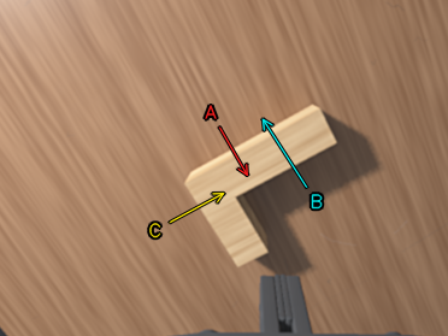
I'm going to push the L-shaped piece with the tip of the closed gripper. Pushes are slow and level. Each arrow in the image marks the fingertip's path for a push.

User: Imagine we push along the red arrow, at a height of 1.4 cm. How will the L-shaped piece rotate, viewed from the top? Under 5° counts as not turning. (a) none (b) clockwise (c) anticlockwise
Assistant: a
